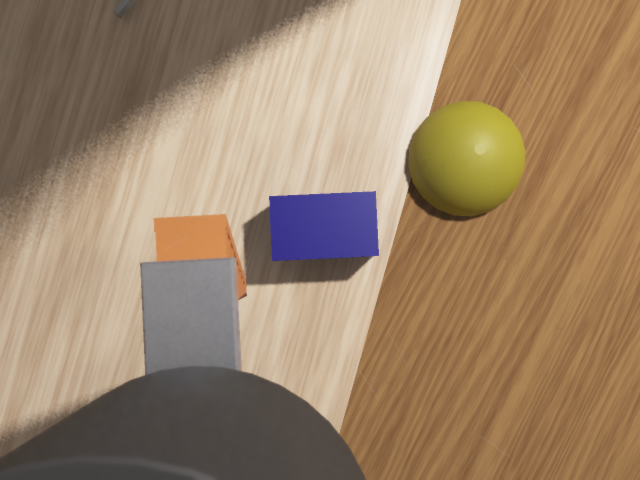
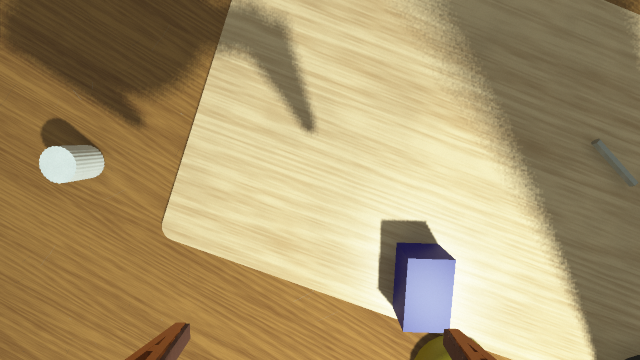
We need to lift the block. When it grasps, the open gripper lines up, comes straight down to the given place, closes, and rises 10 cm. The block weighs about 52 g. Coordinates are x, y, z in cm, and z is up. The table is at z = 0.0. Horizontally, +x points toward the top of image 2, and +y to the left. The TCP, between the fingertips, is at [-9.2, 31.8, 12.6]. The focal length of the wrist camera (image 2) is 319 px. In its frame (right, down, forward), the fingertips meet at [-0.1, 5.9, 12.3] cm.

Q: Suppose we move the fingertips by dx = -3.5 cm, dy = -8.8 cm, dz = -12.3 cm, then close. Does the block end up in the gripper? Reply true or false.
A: true
